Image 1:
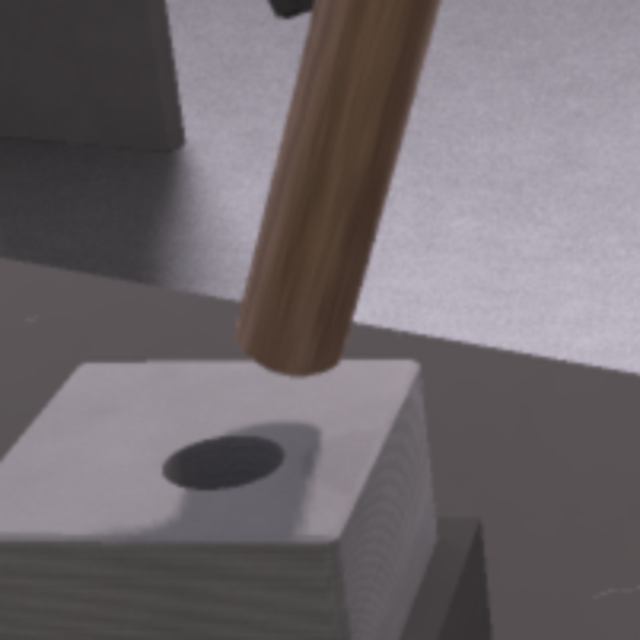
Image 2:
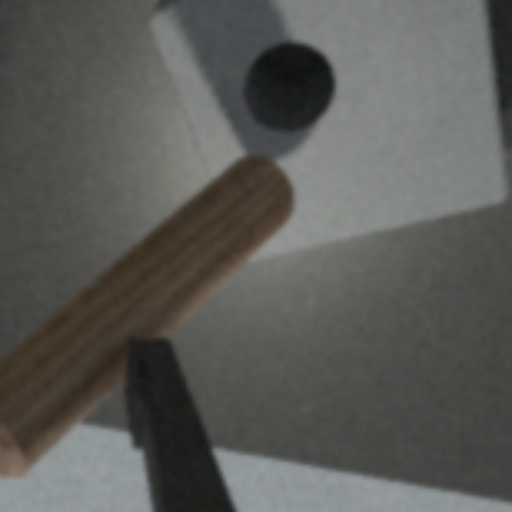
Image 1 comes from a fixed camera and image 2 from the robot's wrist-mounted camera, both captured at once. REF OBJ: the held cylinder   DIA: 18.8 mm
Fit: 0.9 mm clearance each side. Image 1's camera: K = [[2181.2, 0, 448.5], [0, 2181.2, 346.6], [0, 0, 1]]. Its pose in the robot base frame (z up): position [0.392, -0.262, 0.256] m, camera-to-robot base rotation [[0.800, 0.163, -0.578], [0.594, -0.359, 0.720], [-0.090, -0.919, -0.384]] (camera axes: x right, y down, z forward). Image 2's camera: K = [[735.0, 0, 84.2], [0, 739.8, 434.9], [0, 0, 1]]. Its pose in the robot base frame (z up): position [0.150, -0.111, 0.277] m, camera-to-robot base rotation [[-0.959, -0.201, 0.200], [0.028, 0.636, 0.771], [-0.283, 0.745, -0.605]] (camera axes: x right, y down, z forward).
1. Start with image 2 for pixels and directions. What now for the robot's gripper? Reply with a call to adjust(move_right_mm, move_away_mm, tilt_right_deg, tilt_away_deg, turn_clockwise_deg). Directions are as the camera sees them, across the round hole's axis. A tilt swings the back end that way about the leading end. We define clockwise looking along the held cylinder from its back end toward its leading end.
adjust(0.1, -17.6, 23, -3, 0)
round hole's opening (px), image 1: (223, 462)
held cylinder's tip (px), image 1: (287, 350)
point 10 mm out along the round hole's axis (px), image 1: (215, 407)
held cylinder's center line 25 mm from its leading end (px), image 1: (318, 229)
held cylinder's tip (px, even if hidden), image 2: (263, 189)
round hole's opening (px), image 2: (288, 89)
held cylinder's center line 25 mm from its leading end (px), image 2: (204, 243)
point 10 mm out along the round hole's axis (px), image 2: (283, 110)
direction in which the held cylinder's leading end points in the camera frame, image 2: [0.64, -0.62, 0.46]
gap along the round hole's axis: 13.7 mm
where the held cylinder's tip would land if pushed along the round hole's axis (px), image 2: (270, 159)
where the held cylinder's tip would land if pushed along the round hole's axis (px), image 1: (296, 422)

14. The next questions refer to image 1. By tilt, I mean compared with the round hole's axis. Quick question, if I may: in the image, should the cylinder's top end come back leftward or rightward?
It should come back 17° leftward.

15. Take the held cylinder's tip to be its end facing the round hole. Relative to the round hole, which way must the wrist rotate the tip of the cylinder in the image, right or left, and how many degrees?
Right, 17 degrees
